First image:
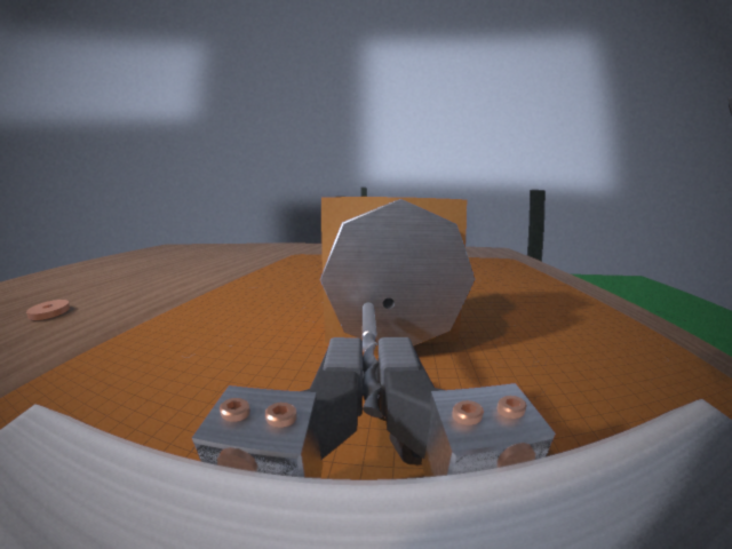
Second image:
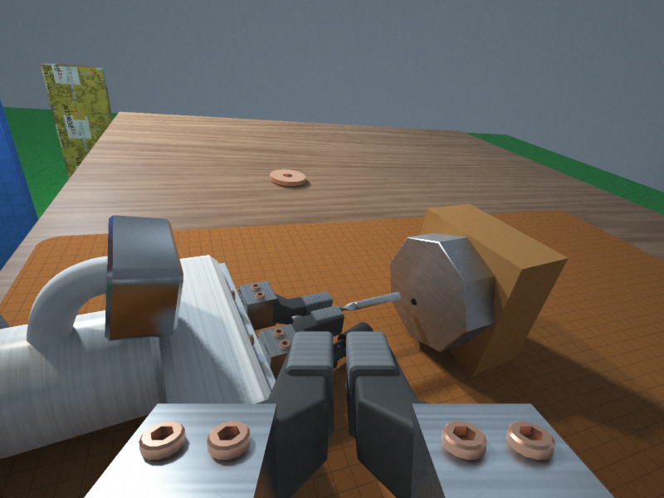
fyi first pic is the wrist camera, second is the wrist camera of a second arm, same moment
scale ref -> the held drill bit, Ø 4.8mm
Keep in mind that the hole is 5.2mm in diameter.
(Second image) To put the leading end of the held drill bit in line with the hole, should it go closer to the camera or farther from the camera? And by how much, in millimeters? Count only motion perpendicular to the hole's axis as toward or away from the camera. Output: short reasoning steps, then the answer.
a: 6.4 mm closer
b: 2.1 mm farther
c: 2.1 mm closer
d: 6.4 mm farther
The second image: leading end at [398, 295], hole at [413, 302]
The first image: leading end at [368, 307], hole at [388, 303]
Let g be the gap along the axis, d the offset away from the second image's camera, and s the offset downward in the second image
s ≈ -6.0 mm
In the second image it looks 7.5 mm out along the axis: 0.8 g + 0.6 d + 0.01 s = 7.5
In the first image it looks -8.6 mm across the axis (right is positive): -0.86 d + 0.51 s = -8.6
Solving: g = 4.6 mm, d = 6.4 mm
Final answer: a

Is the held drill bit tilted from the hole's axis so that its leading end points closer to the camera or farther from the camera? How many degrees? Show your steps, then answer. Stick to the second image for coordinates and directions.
If it were straight, the held drill bit would be seen about 55° from end-on
It's seen about 55° from end-on
Its back end leans 55 - 55 = 0°
Final answer: 0°

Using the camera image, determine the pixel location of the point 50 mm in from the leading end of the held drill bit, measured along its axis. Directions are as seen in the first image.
[370, 366]

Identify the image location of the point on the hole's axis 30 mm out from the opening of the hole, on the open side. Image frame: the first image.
[395, 329]

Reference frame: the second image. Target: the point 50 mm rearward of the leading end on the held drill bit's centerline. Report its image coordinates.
[326, 312]

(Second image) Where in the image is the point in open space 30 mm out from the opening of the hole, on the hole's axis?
[372, 312]

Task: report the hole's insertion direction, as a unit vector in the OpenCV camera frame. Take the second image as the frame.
[0.89, -0.13, 0.44]

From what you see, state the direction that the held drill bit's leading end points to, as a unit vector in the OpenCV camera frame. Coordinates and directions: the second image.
[0.89, -0.14, 0.44]

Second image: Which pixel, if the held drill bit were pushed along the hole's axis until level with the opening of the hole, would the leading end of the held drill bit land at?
[404, 294]

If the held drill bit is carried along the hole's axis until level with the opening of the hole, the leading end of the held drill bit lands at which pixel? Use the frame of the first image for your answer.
[368, 304]
